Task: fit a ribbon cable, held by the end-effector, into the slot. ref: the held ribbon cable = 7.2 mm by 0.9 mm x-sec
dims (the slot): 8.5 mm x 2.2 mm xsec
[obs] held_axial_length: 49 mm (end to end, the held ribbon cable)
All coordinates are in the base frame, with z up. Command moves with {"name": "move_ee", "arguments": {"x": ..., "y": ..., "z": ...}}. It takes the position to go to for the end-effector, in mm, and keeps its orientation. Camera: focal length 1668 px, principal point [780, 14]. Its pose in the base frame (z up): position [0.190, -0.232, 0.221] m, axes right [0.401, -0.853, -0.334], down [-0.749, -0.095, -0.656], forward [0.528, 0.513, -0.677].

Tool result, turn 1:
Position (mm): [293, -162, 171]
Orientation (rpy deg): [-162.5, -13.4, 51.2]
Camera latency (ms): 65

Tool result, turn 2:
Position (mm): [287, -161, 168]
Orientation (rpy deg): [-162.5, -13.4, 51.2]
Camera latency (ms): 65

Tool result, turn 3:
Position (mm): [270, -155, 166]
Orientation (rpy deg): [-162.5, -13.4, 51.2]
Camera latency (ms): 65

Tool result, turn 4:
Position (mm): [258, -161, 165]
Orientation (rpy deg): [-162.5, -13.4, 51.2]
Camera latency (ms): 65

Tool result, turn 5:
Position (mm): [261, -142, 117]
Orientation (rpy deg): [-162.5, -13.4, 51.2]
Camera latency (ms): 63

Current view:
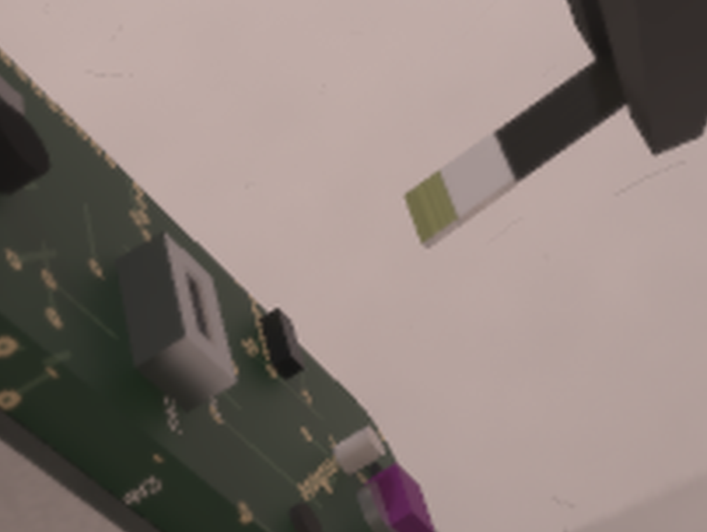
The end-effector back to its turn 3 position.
{"name": "move_ee", "arguments": {"x": 270, "y": -155, "z": 166}}
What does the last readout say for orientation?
[-162.5, -13.4, 51.2]
